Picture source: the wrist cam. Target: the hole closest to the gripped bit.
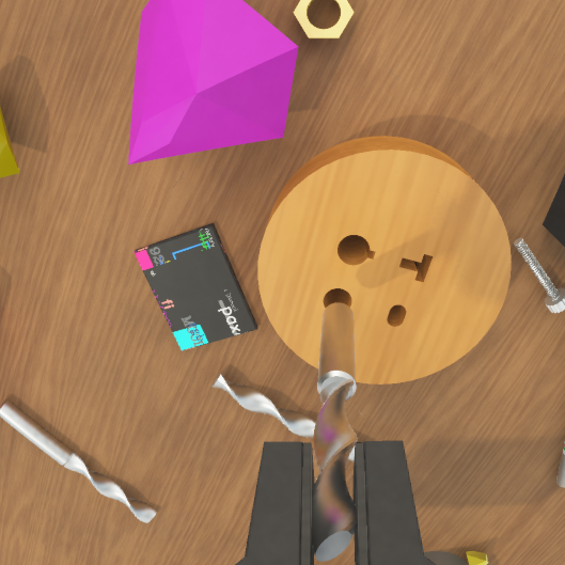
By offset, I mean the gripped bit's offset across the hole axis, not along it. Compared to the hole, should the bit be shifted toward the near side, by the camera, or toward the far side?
Toward the far side, 4 mm.
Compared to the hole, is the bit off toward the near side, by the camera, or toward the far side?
Toward the near side, 4 mm.
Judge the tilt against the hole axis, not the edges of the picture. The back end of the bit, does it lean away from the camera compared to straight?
No
